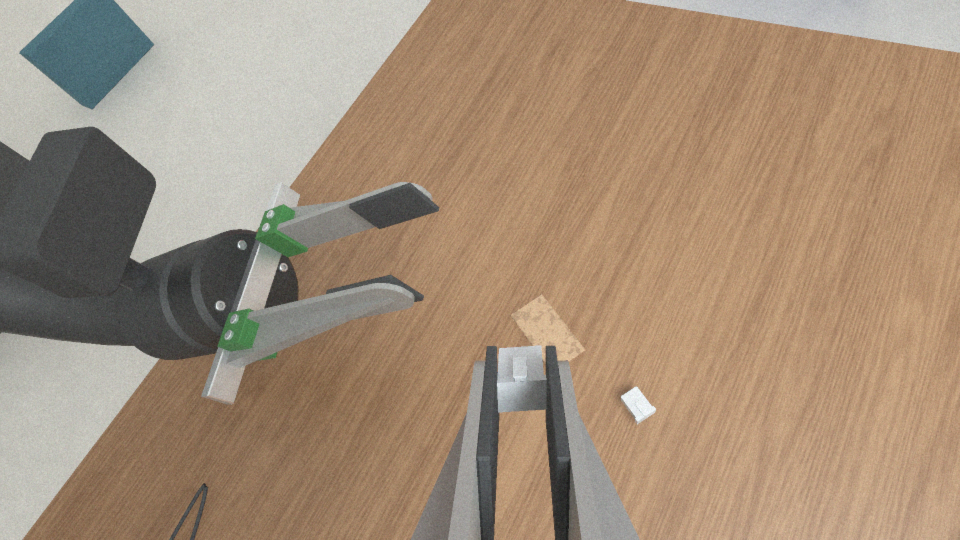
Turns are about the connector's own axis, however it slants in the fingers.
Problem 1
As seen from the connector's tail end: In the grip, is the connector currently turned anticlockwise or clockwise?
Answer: anticlockwise
